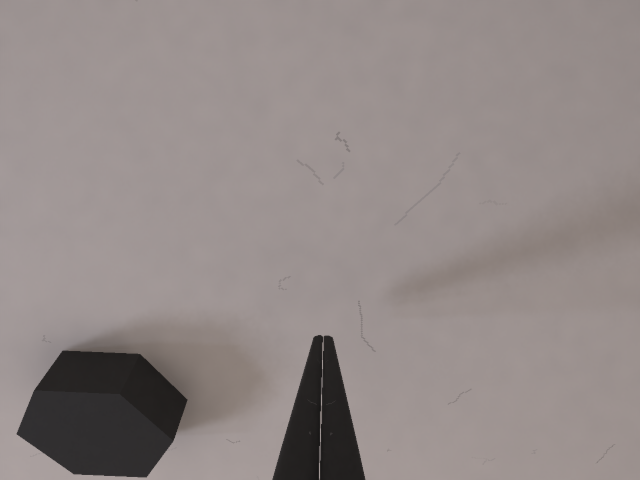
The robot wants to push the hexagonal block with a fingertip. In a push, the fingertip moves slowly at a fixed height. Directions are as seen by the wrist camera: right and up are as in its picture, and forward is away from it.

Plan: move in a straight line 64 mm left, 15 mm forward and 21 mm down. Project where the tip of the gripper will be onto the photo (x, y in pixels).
(114, 398)

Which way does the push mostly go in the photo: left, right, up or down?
left

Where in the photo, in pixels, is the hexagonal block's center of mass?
(105, 416)

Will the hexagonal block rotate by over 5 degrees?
Yes

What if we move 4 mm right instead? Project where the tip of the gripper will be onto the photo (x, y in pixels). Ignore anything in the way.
(339, 342)
